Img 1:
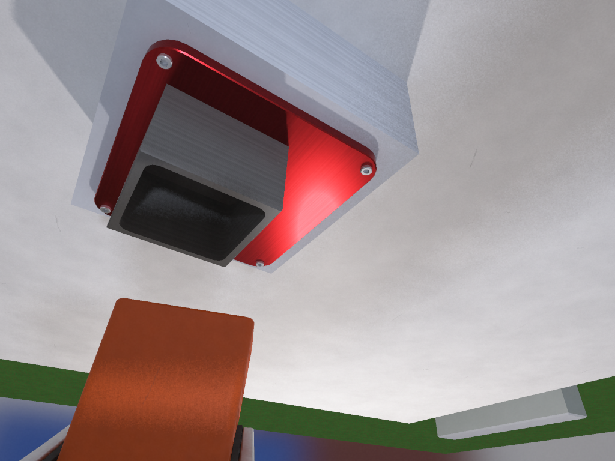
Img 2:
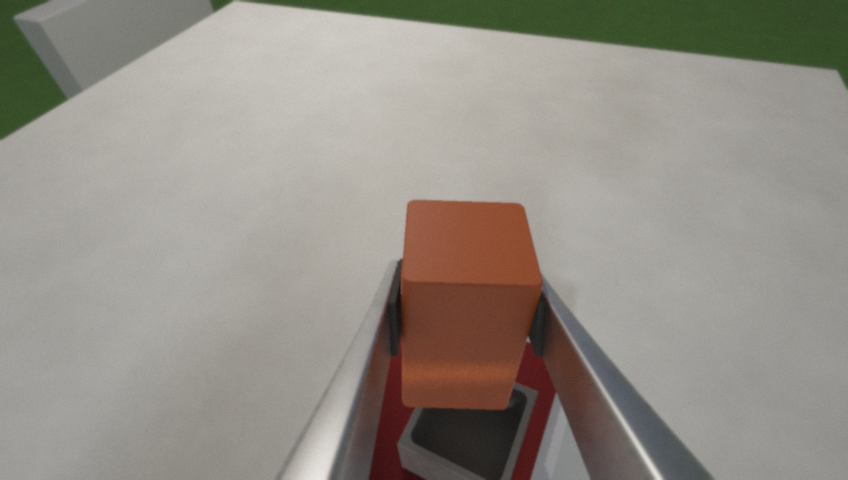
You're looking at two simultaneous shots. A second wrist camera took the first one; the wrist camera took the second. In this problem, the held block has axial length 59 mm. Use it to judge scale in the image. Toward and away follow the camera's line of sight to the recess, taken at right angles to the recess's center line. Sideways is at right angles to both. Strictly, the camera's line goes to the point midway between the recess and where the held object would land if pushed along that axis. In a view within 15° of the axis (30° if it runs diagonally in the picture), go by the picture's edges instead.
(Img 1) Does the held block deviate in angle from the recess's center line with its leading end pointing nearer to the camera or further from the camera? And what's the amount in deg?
7 degrees nearer
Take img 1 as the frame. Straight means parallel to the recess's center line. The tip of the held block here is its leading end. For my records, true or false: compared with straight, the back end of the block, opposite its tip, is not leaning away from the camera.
False
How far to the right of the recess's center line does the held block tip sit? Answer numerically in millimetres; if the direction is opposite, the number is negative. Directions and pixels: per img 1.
8.2
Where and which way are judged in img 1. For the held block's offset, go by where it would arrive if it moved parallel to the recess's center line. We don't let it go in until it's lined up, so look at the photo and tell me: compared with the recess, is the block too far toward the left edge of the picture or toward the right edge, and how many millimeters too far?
Toward the right edge, 8.2 mm
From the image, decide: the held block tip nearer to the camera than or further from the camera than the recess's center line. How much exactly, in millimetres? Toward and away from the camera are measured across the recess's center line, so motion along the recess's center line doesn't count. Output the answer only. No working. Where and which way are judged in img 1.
5.3 mm further
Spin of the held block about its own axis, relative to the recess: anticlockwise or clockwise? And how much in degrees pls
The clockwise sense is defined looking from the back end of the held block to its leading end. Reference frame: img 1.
25 degrees anticlockwise
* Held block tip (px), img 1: [193, 325]
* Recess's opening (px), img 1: [190, 220]
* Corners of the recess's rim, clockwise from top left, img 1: [147, 160], [269, 212], [221, 262], [116, 227]
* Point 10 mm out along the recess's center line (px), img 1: [183, 245]
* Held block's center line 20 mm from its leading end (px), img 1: [174, 399]
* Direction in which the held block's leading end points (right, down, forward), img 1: [0.11, -0.86, 0.49]
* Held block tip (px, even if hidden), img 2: [453, 363]
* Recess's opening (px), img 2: [470, 416]
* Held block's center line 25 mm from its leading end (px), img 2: [459, 318]
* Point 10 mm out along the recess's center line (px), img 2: [471, 406]
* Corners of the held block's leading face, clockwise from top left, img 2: [408, 323], [496, 326], [506, 409], [403, 405]
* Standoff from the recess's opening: 32.5 mm
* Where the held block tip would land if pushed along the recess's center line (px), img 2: [452, 400]
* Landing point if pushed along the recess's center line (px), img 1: [213, 234]
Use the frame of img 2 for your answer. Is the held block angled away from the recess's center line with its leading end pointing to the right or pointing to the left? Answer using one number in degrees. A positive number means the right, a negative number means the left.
-3
